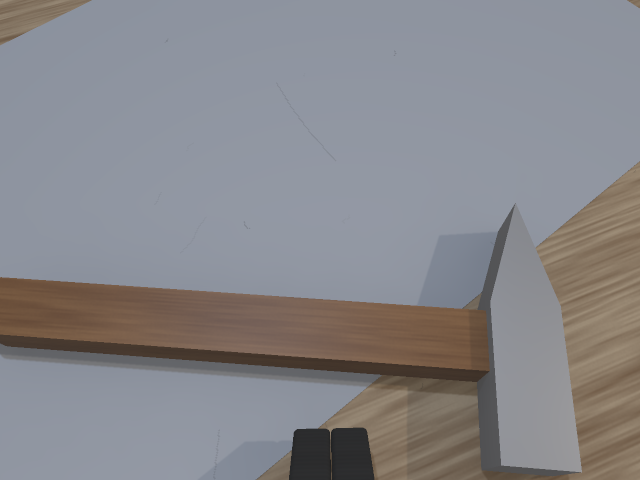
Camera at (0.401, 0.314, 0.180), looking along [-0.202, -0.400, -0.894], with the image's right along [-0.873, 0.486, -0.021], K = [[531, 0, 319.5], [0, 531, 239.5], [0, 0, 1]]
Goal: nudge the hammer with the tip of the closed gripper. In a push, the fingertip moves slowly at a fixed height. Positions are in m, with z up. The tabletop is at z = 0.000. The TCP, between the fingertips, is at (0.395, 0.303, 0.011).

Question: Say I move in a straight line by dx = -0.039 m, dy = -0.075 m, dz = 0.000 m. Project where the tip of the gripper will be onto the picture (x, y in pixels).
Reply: (321, 207)

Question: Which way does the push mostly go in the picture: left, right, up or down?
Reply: up

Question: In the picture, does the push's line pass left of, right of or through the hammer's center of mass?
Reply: Left of it

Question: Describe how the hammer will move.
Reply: It slides, and turns clockwise by about 50° (seen from above).

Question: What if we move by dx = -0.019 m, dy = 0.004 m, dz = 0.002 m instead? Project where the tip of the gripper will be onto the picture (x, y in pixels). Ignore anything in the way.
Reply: (393, 435)

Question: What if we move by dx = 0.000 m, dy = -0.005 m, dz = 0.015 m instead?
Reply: (322, 435)

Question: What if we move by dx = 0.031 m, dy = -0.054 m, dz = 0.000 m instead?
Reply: (167, 349)

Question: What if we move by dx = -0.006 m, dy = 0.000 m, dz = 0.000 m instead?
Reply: (348, 445)
